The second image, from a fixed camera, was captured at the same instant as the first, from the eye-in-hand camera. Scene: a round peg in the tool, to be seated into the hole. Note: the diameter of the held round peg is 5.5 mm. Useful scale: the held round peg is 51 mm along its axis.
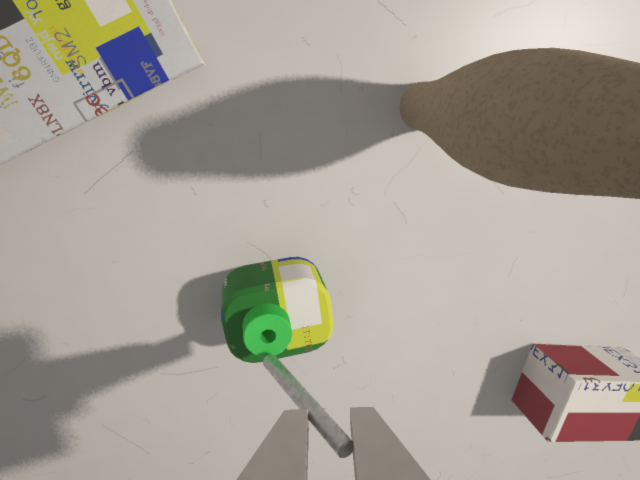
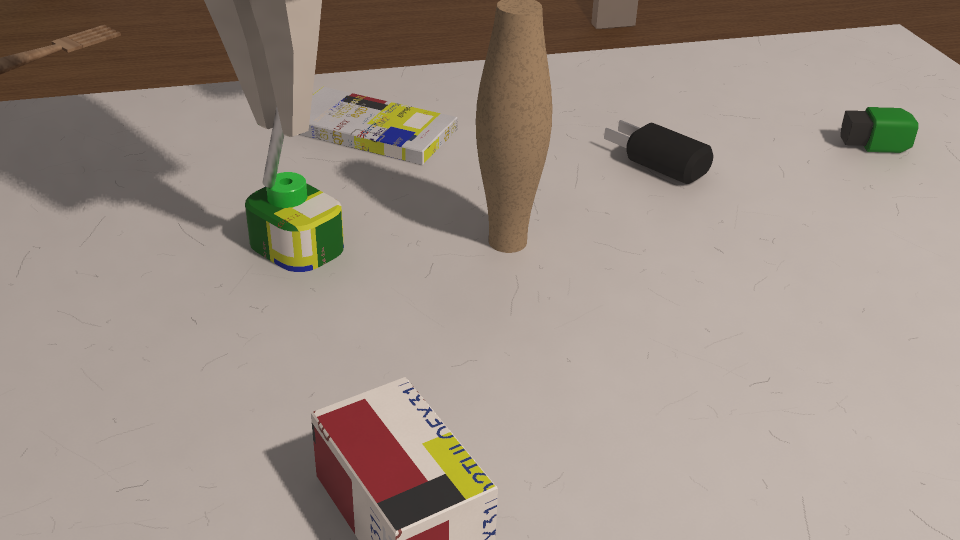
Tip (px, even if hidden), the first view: [269, 360]
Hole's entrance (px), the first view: [268, 336]
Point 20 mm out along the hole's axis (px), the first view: [272, 369]
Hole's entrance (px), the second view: [285, 181]
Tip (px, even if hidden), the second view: [268, 183]
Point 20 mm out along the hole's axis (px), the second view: [282, 142]
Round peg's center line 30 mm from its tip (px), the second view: [277, 135]
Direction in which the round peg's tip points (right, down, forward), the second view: [-0.28, 0.61, 0.74]
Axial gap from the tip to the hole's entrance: 2.1 mm
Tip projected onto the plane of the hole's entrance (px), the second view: [268, 187]
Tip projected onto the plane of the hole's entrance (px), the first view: [268, 356]
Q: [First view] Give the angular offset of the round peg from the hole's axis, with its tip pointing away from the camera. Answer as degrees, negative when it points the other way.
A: +0.4
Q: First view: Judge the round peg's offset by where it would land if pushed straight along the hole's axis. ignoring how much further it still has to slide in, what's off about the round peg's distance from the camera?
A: it's too far
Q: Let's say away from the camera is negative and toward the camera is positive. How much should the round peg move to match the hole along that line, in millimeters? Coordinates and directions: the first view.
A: +8.8 mm
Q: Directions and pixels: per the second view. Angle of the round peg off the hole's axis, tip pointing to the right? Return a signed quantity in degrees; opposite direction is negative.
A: -11.5
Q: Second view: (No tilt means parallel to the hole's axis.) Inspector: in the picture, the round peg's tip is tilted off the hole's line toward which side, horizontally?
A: Left
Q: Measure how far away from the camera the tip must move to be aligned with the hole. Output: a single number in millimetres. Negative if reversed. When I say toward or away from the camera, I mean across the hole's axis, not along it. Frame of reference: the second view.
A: +4.2
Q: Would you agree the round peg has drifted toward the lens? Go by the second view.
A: Yes
